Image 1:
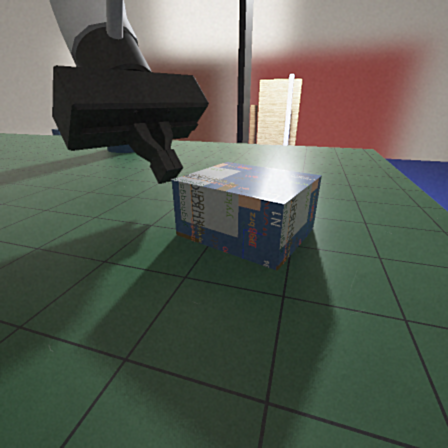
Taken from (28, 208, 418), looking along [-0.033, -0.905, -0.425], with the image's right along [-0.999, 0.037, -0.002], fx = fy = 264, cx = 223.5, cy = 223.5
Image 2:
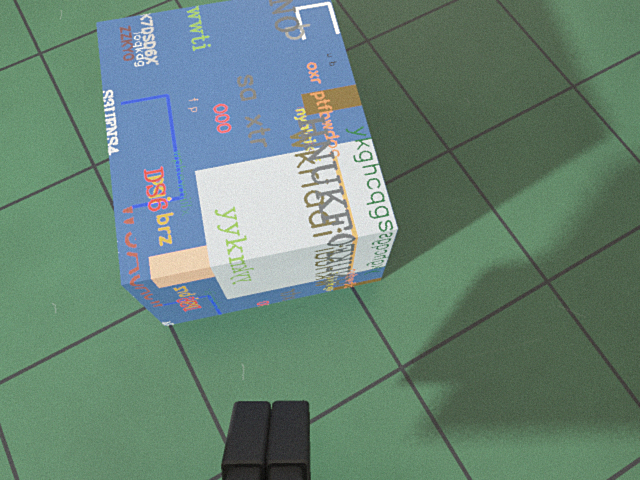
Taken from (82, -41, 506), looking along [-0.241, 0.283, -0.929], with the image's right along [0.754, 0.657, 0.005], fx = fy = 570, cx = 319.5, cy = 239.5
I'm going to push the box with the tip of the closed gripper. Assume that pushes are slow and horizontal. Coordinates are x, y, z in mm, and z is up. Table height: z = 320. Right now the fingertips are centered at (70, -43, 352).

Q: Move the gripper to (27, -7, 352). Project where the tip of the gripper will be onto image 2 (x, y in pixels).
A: (249, 239)

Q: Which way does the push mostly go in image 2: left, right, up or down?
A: up

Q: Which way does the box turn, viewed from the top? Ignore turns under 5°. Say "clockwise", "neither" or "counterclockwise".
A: neither

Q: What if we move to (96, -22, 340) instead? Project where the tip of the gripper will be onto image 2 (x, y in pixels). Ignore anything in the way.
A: (401, 448)
